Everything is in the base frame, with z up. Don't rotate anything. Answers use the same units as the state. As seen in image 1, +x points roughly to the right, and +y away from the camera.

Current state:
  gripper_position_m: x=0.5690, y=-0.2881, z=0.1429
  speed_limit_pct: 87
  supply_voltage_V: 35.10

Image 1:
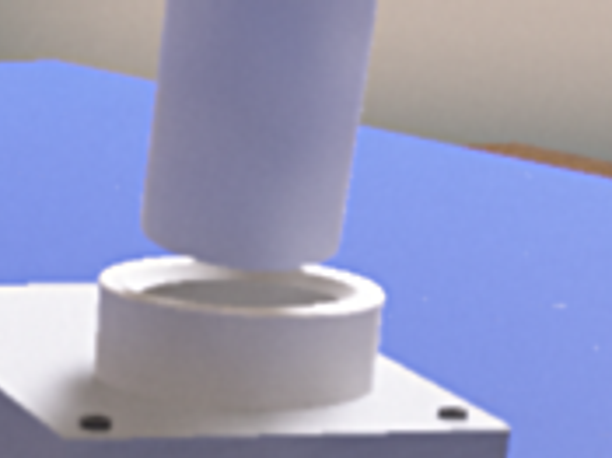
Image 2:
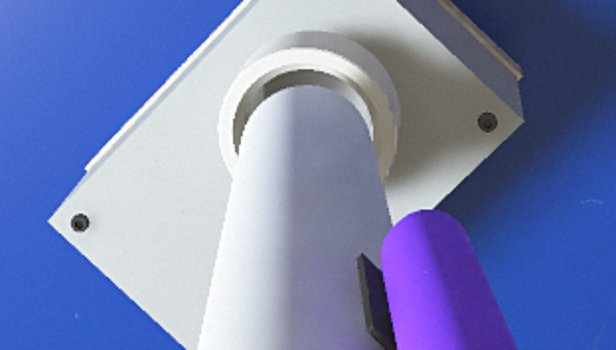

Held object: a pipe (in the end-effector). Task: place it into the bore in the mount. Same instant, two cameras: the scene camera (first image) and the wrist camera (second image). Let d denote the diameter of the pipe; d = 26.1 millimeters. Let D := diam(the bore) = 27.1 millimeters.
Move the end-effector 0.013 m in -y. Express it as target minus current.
x=0.0000, y=-0.0130, z=0.0000
